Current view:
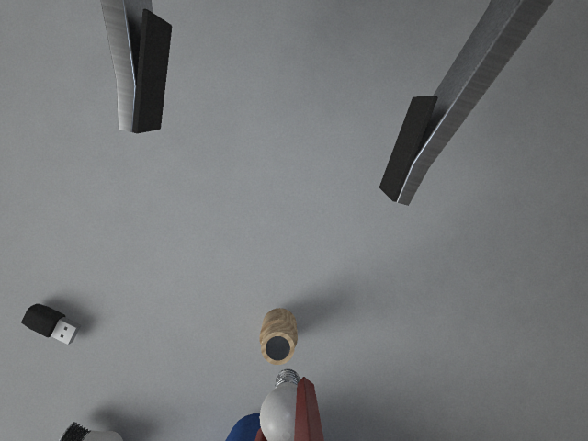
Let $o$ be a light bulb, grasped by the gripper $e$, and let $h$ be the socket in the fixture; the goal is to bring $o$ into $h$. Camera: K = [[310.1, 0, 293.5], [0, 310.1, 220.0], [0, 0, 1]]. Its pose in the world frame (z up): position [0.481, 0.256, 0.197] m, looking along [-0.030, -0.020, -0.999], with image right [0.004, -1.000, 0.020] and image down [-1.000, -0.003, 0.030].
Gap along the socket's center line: 16.7 mm
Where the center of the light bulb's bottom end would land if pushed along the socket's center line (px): [287, 363]
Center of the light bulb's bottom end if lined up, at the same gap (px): [276, 363]

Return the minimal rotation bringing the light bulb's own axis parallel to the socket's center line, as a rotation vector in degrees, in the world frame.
[1, 1, 0]

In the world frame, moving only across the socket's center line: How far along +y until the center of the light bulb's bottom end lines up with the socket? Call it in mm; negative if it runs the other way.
5.4

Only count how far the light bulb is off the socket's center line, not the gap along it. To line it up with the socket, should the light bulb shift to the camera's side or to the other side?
the camera's side

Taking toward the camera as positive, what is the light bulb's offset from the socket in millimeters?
-7.8 mm

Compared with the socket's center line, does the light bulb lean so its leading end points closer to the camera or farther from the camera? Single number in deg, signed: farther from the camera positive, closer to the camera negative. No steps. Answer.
-1.1
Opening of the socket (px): [277, 348]

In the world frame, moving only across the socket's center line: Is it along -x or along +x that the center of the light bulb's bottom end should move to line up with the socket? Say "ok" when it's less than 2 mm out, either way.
+x
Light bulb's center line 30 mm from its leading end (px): [286, 424]
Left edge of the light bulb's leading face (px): [275, 379]

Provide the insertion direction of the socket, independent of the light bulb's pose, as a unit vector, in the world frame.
[0.00, 0.00, -1.00]
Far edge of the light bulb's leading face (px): [287, 391]
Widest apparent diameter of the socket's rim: 25 px
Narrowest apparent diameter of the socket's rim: 24 px

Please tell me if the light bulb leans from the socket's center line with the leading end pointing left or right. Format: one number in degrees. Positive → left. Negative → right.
-0.8
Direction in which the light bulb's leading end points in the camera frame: [0.00, -0.05, 1.00]
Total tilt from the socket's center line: 1.3°
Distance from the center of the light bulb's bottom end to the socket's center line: 9.7 mm
